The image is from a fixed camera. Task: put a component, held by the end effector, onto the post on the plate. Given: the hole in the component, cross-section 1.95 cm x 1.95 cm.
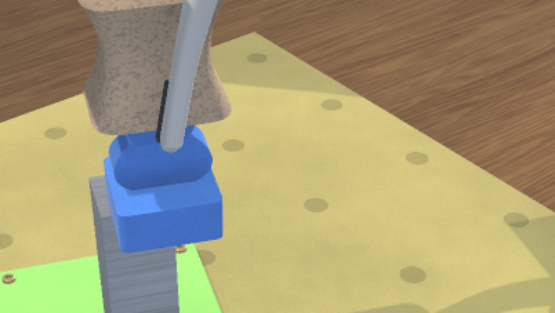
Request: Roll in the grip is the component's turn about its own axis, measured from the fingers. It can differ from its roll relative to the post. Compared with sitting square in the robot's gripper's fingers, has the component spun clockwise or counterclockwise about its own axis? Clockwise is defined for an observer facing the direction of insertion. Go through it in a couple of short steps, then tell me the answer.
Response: Across its leading end, its midline runs from (113, 223) to (213, 208)
Square in the fingers, that would run from (114, 225) to (212, 206)
So it's rolled about 3° clockwise
Answer: clockwise

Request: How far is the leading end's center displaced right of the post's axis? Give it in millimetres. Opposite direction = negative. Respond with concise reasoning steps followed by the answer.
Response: Leading end at (164, 215), post at (130, 191)
Gap along the axis ≈ 2.7 mm
Pushed straight on, it lands at (164, 224)
Its miss has a component of 31.7 px right
Scale that way ≈ 3.85 px/mm
Offset = 31.7 / 3.85 = 8.2 mm
Answer: 8.2

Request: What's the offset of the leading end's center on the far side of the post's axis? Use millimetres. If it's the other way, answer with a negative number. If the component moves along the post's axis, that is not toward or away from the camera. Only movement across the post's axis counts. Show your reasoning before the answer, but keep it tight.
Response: Leading end at (164, 215), post at (130, 191)
Gap along the axis ≈ 2.7 mm
Pushed straight on, it lands at (164, 224)
Its miss has a component of 35.4 px closer to the camera
Scale that way ≈ 2.23 px/mm
Offset = 35.4 / 2.23 = 15.9 mm
Answer: -15.9

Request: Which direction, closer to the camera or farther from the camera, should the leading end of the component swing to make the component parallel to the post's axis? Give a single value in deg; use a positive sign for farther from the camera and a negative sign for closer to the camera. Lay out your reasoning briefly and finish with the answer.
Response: If it were straight, the component would be seen about 54° from end-on
It's seen about 52° from end-on
Its top leans 54 - 52 = 2° closer to the camera, so its leading end points farther from the camera
Answer: -2

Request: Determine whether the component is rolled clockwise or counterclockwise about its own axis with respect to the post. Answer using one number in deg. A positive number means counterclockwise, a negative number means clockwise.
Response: -2

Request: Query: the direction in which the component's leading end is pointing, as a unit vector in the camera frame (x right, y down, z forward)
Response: [0.00, 0.77, 0.64]
